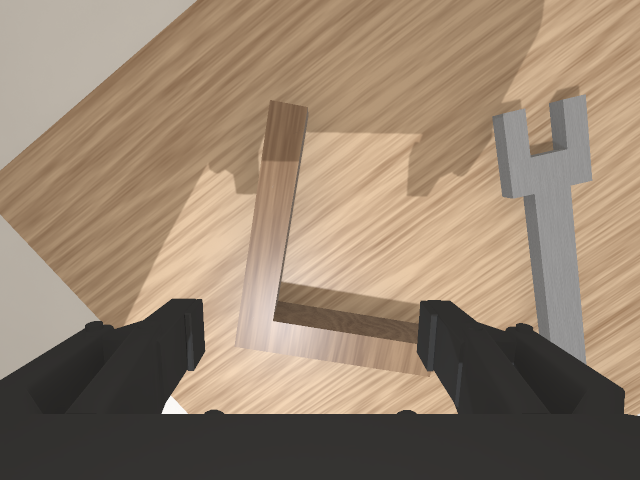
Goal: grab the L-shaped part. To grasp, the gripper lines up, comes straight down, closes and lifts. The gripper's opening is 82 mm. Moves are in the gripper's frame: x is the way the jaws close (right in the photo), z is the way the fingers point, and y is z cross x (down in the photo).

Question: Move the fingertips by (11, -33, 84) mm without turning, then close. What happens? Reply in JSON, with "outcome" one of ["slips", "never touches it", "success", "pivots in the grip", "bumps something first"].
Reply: {"outcome": "bumps something first"}

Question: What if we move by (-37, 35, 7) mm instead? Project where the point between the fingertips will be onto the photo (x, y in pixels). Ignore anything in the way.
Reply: (222, 396)

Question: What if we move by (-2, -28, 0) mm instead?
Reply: (308, 255)
